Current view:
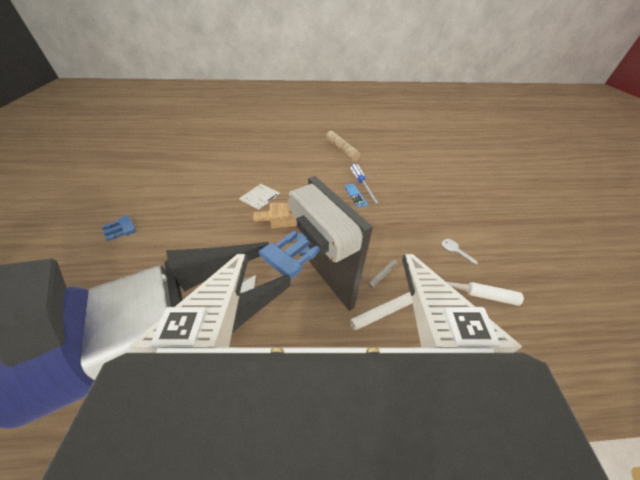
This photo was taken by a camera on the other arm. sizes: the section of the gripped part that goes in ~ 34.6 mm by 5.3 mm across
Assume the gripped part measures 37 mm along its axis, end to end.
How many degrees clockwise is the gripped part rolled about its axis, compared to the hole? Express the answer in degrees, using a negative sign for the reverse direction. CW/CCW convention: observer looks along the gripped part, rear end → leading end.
-4
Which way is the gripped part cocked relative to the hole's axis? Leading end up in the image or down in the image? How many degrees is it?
up, 11 deg
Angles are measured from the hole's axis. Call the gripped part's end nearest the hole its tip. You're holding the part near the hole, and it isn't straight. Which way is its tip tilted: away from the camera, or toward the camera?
away
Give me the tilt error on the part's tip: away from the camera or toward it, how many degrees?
Away from the camera, 7°
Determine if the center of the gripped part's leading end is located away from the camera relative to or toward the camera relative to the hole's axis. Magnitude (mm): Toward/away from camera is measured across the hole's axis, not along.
Unclear from this view: probably between 2.0 mm toward and 8.0 mm away. A closer look or another angle would help.
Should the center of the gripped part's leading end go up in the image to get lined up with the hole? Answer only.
yes
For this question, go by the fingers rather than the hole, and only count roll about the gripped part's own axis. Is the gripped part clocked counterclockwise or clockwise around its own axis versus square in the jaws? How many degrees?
clockwise, 2 deg
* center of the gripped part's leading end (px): (306, 240)
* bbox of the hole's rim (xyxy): [297, 221, 319, 251]
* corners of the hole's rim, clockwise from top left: (297, 221), (319, 246), (319, 251), (298, 226)
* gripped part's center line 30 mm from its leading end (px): (280, 260)
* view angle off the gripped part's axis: 64 deg
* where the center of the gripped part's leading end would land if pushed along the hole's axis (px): (310, 239)
